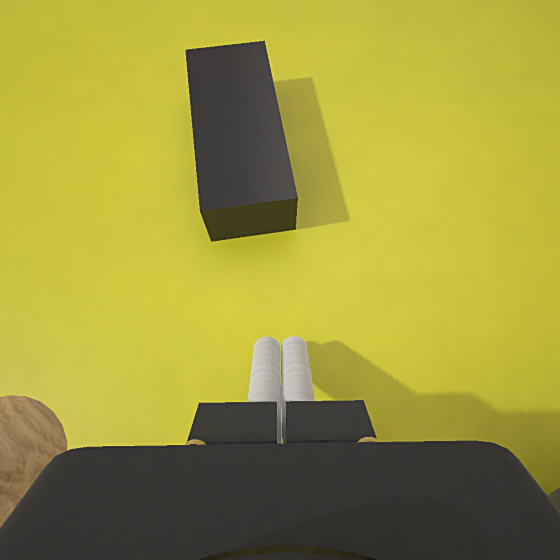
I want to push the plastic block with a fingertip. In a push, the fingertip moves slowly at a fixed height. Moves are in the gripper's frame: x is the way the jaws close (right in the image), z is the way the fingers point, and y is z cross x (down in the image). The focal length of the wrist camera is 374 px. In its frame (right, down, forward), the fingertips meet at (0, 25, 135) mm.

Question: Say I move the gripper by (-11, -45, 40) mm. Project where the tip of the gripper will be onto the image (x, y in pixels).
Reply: (252, 206)

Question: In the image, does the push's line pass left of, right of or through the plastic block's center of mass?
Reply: Through it

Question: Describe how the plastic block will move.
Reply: It slides along with almost no turn.
